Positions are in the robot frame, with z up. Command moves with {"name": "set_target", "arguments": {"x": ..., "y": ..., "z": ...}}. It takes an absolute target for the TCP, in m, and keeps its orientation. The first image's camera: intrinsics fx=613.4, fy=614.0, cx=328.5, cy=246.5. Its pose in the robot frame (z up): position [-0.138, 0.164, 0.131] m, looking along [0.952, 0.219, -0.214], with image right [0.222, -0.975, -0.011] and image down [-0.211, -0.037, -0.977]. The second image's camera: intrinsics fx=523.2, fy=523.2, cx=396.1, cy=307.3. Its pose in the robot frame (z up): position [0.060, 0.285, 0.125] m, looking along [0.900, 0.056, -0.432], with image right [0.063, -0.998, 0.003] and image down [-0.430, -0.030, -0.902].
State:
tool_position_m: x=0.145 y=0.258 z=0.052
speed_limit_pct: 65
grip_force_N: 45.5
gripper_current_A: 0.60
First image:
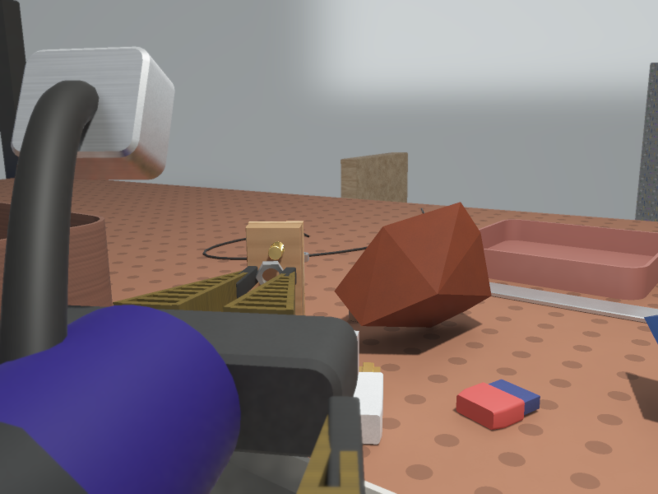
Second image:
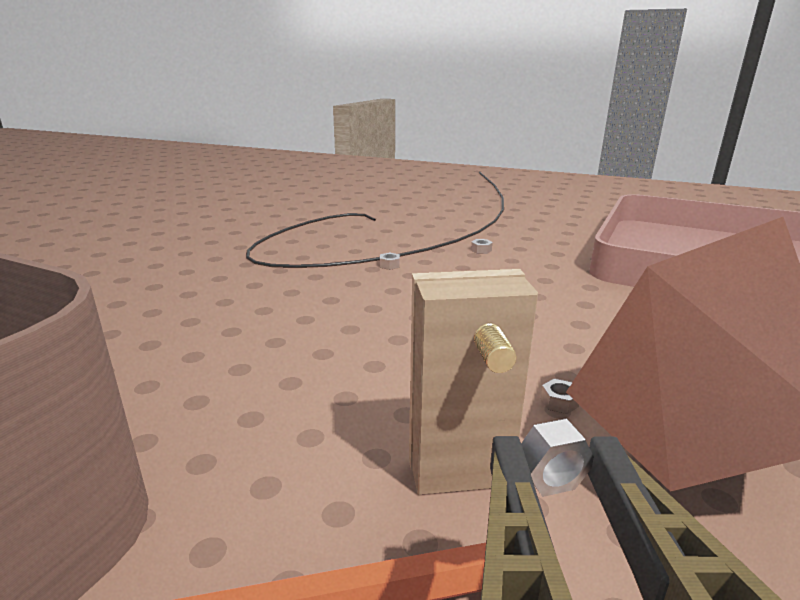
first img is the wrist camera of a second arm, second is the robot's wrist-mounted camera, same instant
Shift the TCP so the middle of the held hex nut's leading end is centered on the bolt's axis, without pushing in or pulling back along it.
{"name": "set_target", "arguments": {"x": 0.145, "y": 0.259, "z": 0.056}}
